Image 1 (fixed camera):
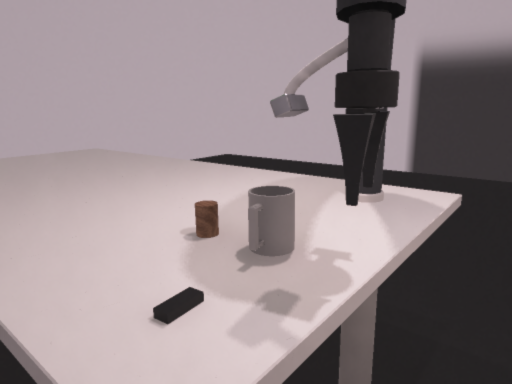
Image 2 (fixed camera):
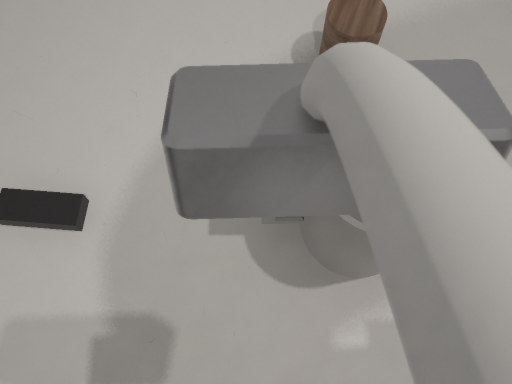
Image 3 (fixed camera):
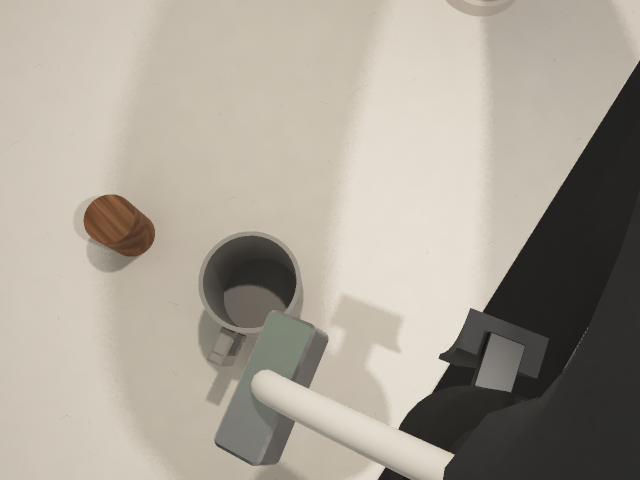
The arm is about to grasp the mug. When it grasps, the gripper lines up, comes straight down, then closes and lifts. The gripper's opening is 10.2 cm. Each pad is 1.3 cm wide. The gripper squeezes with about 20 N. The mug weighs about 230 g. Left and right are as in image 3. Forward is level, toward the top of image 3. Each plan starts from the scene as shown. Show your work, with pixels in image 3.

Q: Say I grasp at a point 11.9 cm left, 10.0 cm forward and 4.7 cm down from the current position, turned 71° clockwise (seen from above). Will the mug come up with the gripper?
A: Open fingertips: (191, 290) and (319, 297)
Their height above the table: 7.1 cm
Way in: clear.
The fingers overlap it by 2.8 cm from their tips.
Width at the pads: 7.5 cm
Once gripped, the pads press on it head-on.
Weight: about 230 g
Center of mass: (254, 297), 0.1 cm horizontally from the middle of where it's gripped
The pads can hold that.
Answer: Yes

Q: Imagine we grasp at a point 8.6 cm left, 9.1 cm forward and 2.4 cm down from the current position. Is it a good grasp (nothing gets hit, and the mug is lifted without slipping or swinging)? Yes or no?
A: Open fingertips: (269, 368) and (321, 240)
Their height above the table: 9.4 cm
Way in: clear.
The fingers overlap it by 0.5 cm from their tips.
They meet a corner or a slope.
That's too steep for friction to hold.
Answer: No

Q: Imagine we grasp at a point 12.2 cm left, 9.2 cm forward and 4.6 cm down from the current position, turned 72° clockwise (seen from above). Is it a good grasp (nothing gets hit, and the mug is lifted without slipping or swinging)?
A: Open fingertips: (187, 299) and (316, 307)
Their height above the table: 7.1 cm
Way in: clear.
The fingers overlap it by 2.7 cm from their tips.
Width at the pads: 7.4 cm
Once gripped, the pads press on it head-on.
Weight: about 230 g
Center of mass: (254, 297), 0.8 cm horizontally from the middle of where it's gripped
The pads can hold that.
Answer: Yes.
